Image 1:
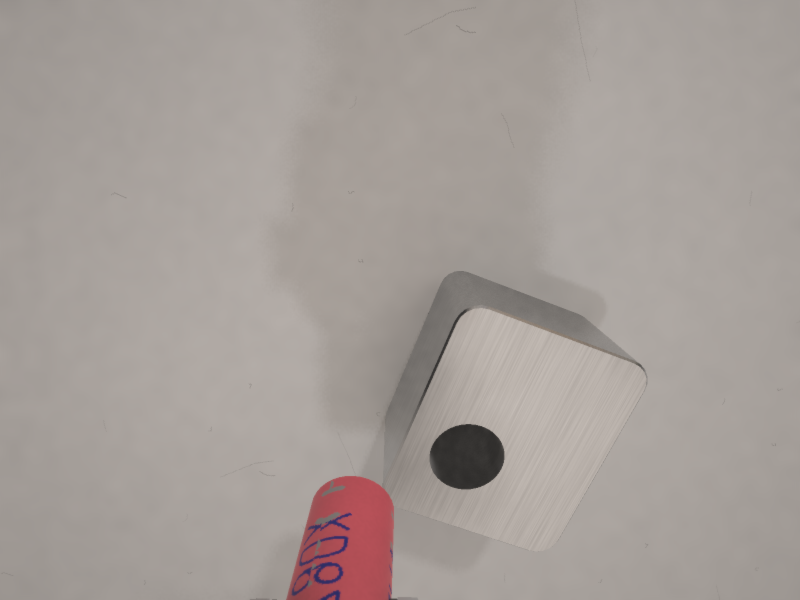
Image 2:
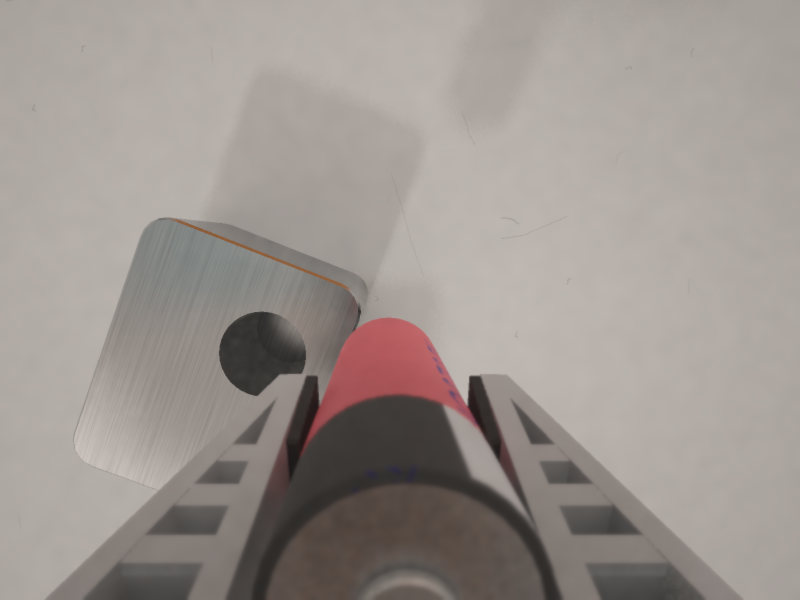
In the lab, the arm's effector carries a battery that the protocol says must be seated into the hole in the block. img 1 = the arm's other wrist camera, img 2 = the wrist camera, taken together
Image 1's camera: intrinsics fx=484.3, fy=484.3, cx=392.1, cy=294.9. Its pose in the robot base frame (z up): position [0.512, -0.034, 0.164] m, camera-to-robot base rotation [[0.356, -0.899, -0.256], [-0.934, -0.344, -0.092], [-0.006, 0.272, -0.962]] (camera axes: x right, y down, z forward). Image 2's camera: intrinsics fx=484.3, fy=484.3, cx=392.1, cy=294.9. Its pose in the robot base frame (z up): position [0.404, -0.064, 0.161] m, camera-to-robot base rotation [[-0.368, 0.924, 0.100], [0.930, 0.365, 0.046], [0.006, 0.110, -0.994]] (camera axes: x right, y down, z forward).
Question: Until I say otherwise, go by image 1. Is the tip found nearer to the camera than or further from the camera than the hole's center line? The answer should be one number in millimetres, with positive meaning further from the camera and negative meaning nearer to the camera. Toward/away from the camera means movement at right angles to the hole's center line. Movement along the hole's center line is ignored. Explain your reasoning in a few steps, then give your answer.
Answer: Image 1: tip at (352, 510), hole at (466, 457)
Image 2: tip at (388, 366), hole at (262, 354)
Let g be the gap along the axis, d the offset away from image 1's camera, and s the offset to the right in image 1
s ≈ -31.6 mm
In image 1 it looks 6.6 mm out along the axis: 0.57 g + 0.8 d + 0.15 s = 6.6
In image 2 it looks -17.0 mm out along the axis: 0.34 g - 0.59 d + 0.74 s = -17.0
Solving: g = 19.4 mm, d = 0.4 mm
So: 0.4
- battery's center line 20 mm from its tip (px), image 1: (343, 576)
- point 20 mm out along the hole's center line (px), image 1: (478, 505)
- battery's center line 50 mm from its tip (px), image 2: (396, 478)
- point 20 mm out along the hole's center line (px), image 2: (237, 376)
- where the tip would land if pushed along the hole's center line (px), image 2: (388, 346)
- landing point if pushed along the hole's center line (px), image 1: (358, 464)
